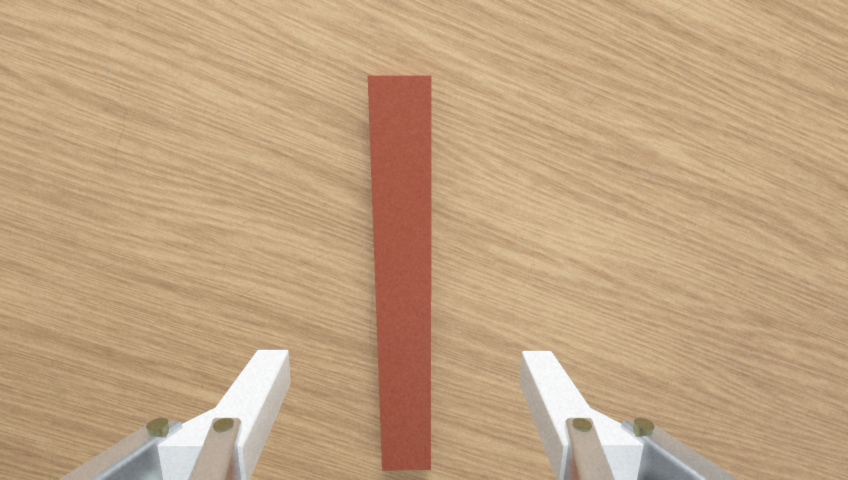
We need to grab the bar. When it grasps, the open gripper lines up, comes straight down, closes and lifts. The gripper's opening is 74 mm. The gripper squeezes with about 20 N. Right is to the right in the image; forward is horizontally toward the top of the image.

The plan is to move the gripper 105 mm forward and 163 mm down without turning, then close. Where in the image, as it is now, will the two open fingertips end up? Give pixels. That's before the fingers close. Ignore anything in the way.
(342, 56) and (468, 60)

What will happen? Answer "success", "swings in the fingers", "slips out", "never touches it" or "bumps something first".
never touches it

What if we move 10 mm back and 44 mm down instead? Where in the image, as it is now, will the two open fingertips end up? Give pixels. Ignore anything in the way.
(317, 329) and (495, 330)

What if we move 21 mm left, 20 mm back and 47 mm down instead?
(271, 348) and (445, 349)
